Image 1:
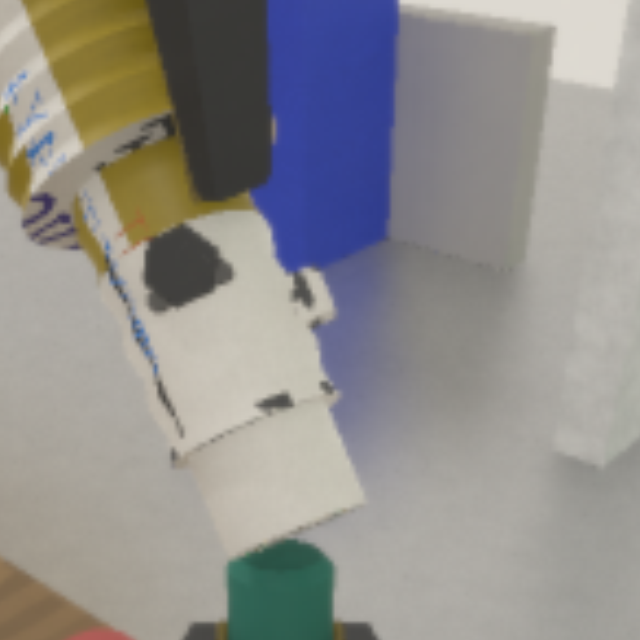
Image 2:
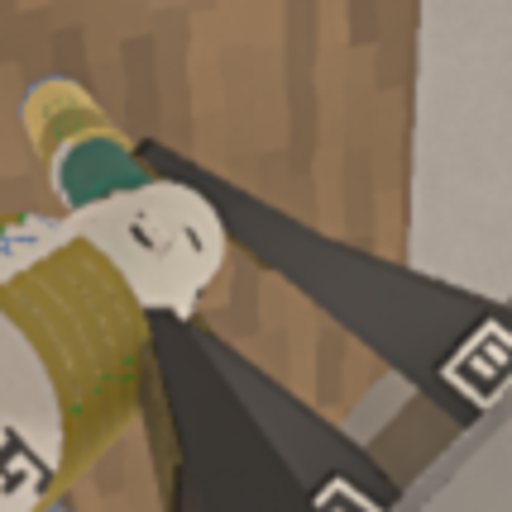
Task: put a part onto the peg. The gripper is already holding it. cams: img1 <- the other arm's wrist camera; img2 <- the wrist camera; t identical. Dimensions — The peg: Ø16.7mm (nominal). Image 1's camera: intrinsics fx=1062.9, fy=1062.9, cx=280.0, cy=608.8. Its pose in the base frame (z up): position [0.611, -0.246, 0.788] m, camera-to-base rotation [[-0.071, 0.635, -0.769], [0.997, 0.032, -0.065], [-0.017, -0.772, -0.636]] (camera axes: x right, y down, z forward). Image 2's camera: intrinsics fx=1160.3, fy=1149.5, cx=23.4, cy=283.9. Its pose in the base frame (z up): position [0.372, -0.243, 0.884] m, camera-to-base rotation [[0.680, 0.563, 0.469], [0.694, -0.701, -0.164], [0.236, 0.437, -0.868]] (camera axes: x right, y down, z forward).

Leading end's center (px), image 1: [298, 532]
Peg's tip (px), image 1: [280, 554]
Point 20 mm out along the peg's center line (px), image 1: [280, 426]
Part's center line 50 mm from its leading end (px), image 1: [162, 207]
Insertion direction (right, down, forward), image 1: [0.00, 0.90, 0.44]
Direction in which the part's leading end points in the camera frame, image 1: [0.39, 0.92, 0.03]
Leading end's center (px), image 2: [168, 238]
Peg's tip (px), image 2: [124, 216]
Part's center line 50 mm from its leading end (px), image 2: [43, 329]
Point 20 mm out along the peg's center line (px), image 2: [142, 243]
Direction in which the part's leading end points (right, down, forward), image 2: [0.48, -0.31, 0.82]
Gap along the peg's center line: 6.6 mm
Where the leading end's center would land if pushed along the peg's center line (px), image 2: [162, 229]
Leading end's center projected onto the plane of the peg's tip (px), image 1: [298, 573]
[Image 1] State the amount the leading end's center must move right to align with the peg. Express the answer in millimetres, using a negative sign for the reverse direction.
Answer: -2.6
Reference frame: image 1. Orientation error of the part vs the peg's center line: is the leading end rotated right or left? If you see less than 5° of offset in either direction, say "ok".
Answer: Right
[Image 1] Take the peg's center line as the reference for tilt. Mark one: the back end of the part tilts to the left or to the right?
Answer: left
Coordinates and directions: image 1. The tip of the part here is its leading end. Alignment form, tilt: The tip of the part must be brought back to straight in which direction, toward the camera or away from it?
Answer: The tip must be brought back 24° away from the camera.
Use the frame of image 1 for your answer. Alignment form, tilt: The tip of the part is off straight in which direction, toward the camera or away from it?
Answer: The tip is off straight by 24° toward the camera.
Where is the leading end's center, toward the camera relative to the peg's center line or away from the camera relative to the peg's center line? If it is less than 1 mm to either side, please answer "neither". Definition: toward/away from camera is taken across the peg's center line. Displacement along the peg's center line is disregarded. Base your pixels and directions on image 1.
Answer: Toward
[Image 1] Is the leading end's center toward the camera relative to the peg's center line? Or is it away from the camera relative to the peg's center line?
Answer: Toward
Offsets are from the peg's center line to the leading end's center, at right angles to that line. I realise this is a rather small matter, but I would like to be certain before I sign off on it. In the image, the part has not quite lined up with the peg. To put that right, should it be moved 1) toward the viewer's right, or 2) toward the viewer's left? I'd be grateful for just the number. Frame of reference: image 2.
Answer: 2
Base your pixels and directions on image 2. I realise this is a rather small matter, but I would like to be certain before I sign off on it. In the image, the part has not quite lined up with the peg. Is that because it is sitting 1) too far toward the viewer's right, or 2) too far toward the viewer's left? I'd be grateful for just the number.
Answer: 1
